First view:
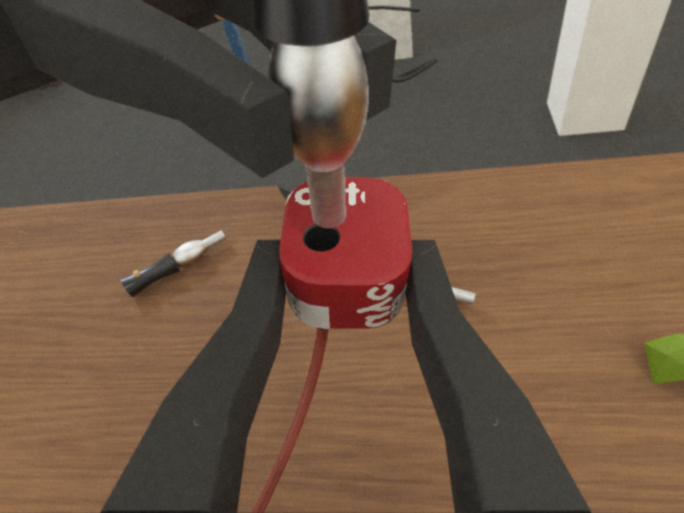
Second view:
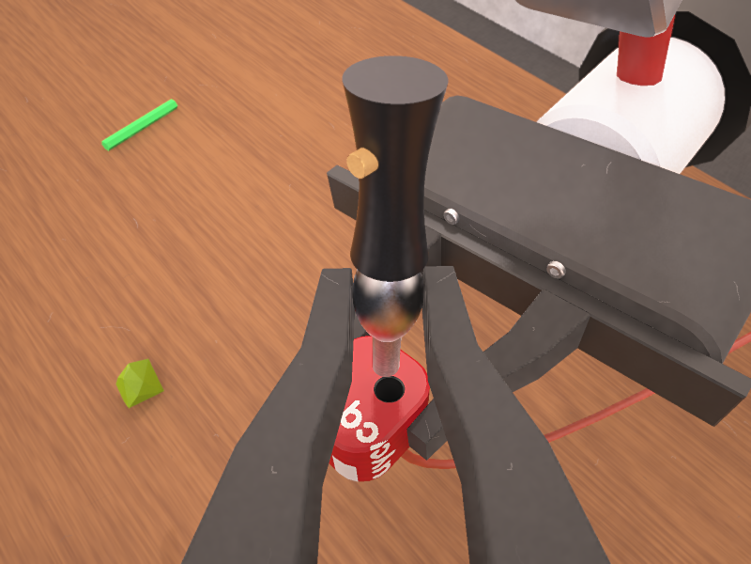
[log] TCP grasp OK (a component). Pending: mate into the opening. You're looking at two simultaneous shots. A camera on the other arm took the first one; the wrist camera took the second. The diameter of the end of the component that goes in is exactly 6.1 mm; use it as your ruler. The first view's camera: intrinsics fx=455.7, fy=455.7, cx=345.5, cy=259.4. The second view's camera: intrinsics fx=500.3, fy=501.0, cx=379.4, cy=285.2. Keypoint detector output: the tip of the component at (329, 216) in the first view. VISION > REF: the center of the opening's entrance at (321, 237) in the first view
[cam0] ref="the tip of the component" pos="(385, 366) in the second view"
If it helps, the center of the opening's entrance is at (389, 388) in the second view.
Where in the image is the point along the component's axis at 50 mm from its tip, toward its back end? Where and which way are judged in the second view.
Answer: (391, 181)
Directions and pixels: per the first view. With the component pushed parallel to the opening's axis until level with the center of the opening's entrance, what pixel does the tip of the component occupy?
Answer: (330, 240)
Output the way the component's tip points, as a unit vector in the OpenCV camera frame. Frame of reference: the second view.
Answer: [-0.01, 0.68, 0.73]
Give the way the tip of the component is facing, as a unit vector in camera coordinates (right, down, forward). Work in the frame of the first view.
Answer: [0.03, 0.60, 0.80]
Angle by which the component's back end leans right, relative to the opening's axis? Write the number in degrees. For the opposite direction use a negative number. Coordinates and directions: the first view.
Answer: -2
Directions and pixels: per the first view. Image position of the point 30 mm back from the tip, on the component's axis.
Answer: (315, 56)
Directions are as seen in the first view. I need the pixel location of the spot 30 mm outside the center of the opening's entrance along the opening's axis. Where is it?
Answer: (312, 96)
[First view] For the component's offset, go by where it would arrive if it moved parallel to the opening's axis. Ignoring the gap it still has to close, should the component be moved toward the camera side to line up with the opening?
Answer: No
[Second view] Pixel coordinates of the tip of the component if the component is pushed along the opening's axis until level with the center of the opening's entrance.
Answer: (386, 382)
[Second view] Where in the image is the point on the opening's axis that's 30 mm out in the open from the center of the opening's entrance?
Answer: (386, 305)
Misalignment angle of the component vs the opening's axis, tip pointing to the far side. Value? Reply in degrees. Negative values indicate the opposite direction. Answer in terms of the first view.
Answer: +1
